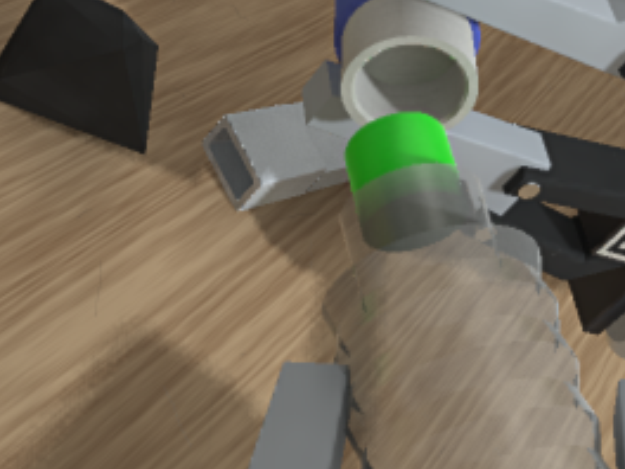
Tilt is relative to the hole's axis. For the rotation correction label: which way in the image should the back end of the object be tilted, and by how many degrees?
Left, 11°
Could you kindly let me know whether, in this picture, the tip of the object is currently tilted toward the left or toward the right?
The tip is tilted toward the left.
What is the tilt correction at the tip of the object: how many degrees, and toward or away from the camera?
12° away from the camera
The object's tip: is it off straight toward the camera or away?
Toward, by 12°.
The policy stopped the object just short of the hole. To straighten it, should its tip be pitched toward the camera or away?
Its tip should be pitched away from the camera.
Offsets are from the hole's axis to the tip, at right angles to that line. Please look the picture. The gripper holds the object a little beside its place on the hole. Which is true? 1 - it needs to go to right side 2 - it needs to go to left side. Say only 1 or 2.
1
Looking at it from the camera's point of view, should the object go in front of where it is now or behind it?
behind
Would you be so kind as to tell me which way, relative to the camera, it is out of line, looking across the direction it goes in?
Toward the camera
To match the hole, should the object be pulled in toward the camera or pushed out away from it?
Pushed out
